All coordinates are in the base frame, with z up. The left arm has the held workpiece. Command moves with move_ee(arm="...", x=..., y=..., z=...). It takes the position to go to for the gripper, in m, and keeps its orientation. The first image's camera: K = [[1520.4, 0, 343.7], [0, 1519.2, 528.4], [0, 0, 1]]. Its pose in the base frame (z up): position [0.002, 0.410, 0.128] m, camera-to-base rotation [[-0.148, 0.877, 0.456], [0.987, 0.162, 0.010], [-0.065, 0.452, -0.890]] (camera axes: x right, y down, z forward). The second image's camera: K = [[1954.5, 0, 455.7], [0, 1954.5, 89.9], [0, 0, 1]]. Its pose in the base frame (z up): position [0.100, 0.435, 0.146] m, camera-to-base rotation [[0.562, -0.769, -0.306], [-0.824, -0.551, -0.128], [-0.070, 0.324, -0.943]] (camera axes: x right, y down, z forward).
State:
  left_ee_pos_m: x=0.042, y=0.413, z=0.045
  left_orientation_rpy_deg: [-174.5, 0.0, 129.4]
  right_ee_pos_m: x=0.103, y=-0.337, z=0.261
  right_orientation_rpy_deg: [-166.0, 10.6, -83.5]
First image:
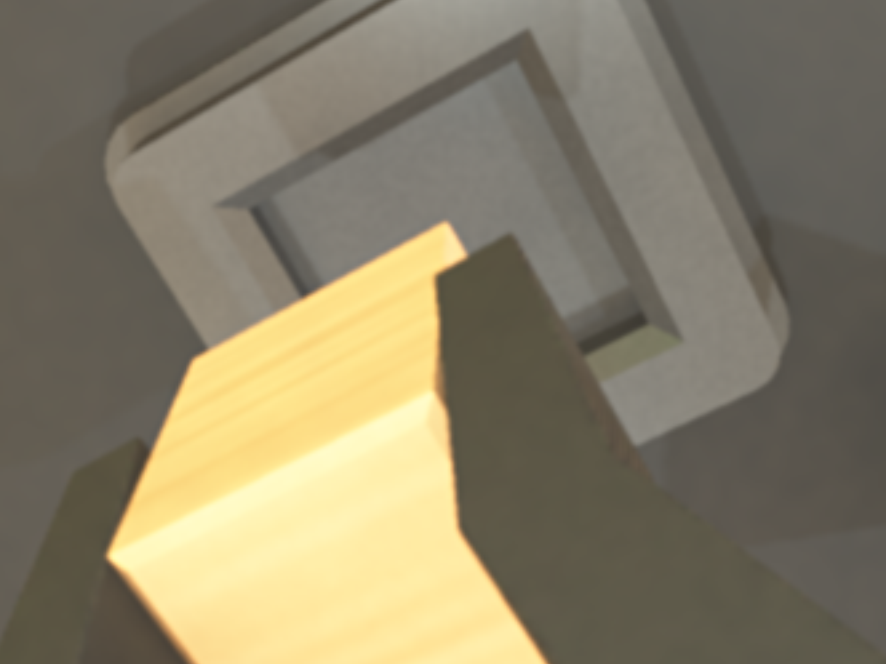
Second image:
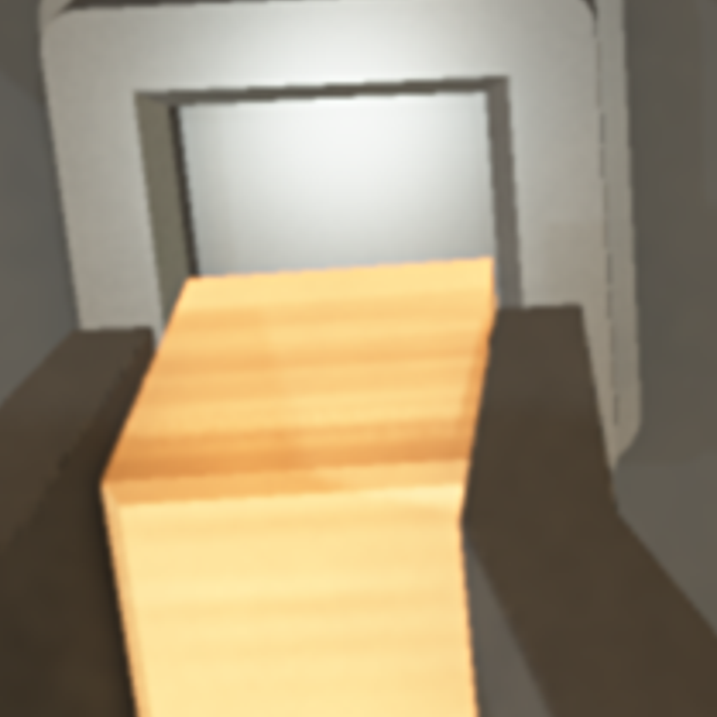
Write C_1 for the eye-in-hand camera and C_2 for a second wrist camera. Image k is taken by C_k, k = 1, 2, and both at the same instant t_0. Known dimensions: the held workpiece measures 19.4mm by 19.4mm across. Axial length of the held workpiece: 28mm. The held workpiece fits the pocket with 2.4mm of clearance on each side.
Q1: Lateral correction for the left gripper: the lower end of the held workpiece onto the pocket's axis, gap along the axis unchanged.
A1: move_ee(arm="left", x=0.039, y=0.416, z=0.045)

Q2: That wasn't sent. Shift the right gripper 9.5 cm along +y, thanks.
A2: move_ee(arm="right", x=0.103, y=-0.242, z=0.261)
